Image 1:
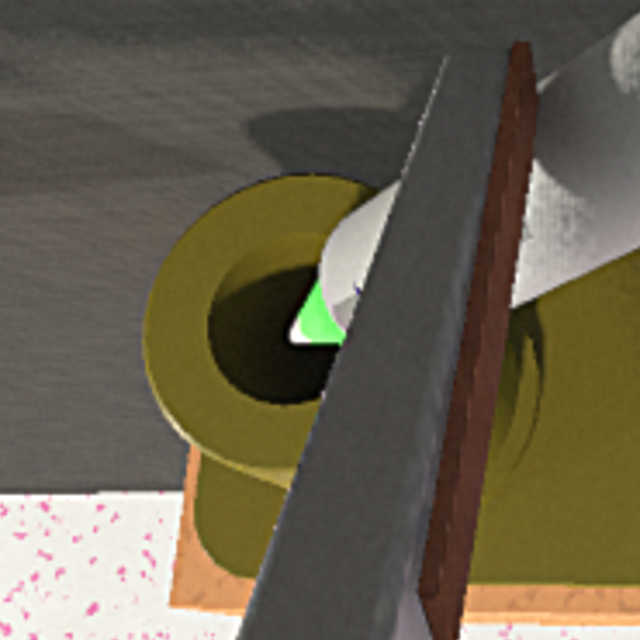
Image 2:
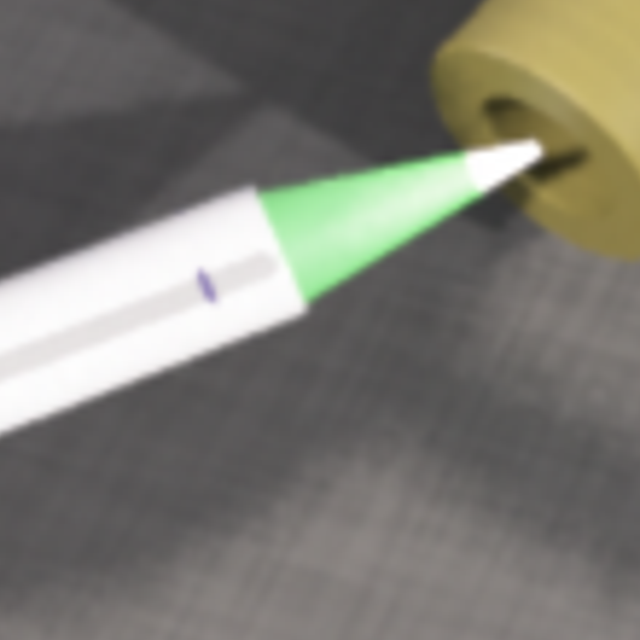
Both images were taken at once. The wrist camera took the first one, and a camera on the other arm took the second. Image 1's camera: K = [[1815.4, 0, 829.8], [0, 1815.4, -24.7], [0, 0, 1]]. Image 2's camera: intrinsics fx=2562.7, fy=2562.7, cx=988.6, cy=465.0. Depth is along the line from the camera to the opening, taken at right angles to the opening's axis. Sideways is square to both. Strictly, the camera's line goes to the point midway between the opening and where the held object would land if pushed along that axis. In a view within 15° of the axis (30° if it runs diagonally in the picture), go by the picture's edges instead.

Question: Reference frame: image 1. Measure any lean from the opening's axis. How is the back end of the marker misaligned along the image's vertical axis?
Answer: Tilted up
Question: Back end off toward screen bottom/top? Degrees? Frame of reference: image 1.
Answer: Toward screen top, 1.7°
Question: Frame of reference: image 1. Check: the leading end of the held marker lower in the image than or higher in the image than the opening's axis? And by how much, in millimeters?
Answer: lower, 1.5 mm
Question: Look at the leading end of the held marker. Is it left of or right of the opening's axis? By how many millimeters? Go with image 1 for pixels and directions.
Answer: right, 0.5 mm
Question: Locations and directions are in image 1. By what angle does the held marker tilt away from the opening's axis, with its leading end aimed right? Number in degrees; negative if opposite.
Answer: -32.3
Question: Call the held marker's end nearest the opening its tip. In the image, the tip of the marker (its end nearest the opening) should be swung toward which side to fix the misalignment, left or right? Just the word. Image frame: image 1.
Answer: right
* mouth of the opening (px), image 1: [294, 318]
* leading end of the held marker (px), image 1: [296, 335]
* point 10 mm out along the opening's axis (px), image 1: [261, 293]
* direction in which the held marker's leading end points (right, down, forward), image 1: [-0.54, 0.34, 0.77]
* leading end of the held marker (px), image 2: [536, 148]
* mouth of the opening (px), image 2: [546, 158]
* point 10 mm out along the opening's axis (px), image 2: [475, 237]
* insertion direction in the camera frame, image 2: [0.53, -0.73, 0.43]
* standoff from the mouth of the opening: 0.5 mm
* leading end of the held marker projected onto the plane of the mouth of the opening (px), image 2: [539, 145]
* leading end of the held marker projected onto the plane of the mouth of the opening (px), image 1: [298, 336]
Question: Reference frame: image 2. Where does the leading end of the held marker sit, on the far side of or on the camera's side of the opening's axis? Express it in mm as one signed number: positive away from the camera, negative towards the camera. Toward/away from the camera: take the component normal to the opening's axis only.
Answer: -1.1
